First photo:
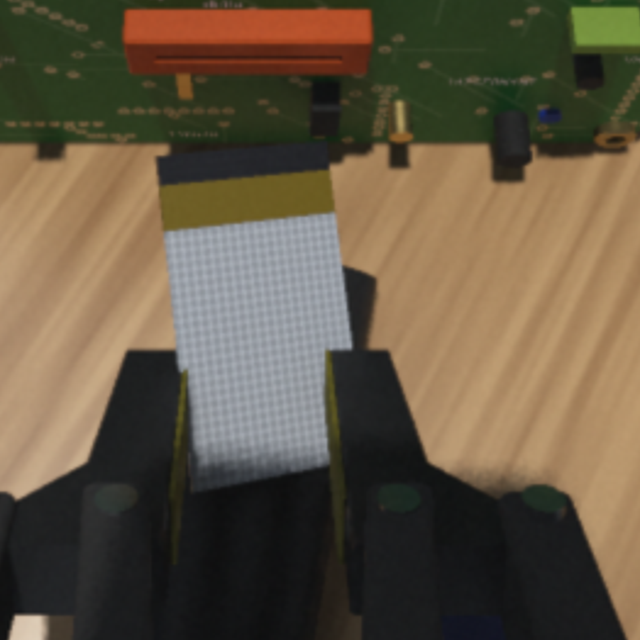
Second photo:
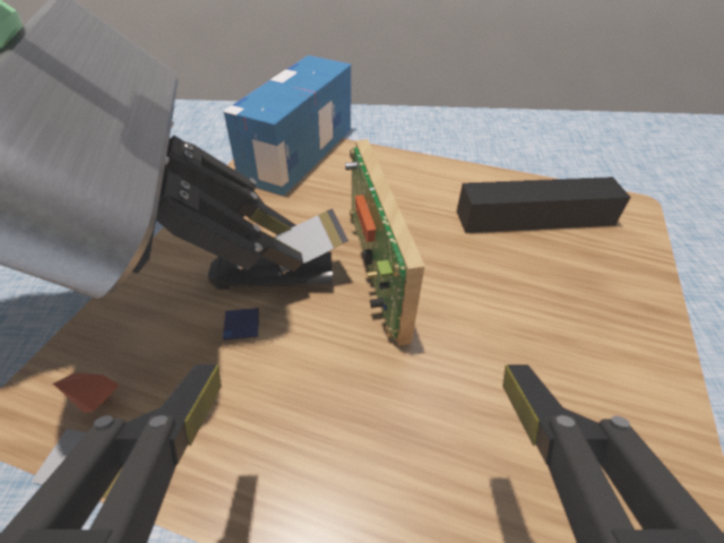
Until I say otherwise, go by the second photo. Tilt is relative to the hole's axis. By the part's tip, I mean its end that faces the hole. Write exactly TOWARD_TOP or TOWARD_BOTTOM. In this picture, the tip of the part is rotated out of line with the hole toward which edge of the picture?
TOWARD_TOP
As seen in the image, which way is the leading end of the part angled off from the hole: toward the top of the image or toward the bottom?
top
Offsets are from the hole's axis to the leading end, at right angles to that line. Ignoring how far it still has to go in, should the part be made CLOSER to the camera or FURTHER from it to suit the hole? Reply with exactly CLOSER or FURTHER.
CLOSER
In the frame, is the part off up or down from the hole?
down
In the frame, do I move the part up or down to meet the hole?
up
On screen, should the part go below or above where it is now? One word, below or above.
above
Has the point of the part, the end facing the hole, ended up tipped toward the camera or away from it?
Toward the camera
